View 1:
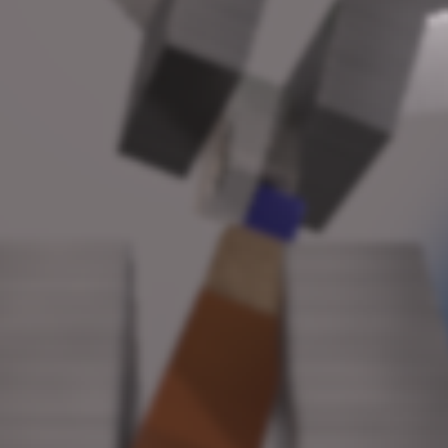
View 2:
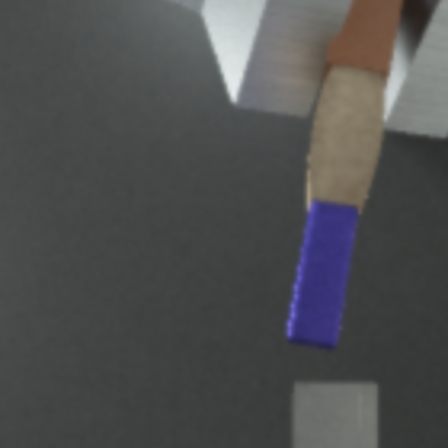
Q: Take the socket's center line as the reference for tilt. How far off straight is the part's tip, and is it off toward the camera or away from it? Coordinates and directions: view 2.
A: 5°, away from the camera
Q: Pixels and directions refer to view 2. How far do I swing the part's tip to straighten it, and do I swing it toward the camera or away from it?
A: 5°, toward the camera
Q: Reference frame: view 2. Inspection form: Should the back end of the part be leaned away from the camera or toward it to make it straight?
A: The back end should be leaned 5° away from the camera.
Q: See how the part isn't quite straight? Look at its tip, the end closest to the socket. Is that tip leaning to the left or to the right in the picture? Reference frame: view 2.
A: Left
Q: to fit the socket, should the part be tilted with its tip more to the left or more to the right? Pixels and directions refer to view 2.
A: right
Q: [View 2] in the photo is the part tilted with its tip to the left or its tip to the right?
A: left
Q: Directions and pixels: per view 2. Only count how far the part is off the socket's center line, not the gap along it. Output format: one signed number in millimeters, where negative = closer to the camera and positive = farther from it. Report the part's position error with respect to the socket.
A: -1.4
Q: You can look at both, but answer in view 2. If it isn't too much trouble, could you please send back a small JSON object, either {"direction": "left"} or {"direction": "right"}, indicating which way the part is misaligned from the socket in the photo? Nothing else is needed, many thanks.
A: {"direction": "left"}
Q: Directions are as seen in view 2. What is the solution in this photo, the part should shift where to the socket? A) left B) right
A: B
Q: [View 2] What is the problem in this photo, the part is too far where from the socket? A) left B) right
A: A
